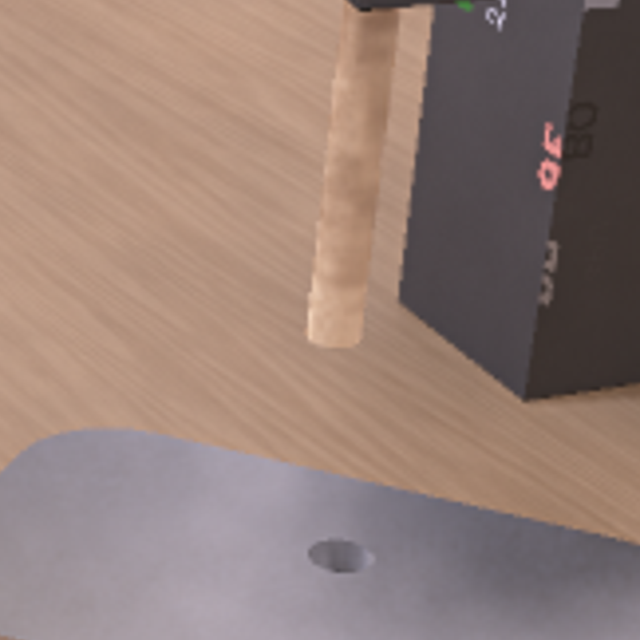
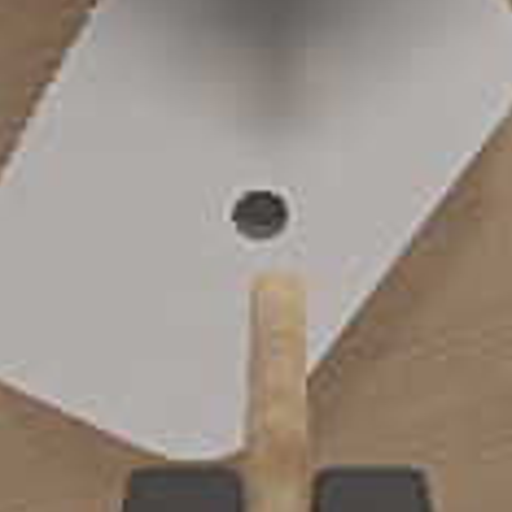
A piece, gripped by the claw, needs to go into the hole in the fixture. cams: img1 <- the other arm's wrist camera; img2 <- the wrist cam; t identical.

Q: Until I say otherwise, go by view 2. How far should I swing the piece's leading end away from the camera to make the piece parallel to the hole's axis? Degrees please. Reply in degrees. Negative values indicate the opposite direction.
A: 0
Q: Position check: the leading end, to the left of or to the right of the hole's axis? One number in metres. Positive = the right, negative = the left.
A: 0.002
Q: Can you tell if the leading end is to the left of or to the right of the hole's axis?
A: Right
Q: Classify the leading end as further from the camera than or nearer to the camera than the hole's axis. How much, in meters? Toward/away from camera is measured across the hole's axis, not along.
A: Nearer, 0.003 m
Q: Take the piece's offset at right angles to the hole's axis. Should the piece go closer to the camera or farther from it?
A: Farther
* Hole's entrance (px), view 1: (340, 556)
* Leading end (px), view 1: (333, 336)
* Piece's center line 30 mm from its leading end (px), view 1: (368, 39)
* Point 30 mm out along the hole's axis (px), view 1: (371, 286)
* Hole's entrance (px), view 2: (260, 215)
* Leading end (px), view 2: (276, 291)
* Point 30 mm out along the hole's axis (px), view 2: (259, 344)
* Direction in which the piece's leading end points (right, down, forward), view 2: [0.00, -0.64, 0.77]
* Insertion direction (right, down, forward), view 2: [-0.01, -0.63, 0.77]
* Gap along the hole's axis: 0.024 m
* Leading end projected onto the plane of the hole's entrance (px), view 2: (275, 194)
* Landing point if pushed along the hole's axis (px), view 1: (310, 548)
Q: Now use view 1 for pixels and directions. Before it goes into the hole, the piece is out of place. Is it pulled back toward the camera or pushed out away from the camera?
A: Pushed out
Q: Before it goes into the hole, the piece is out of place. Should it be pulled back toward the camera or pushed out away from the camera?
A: Pulled back
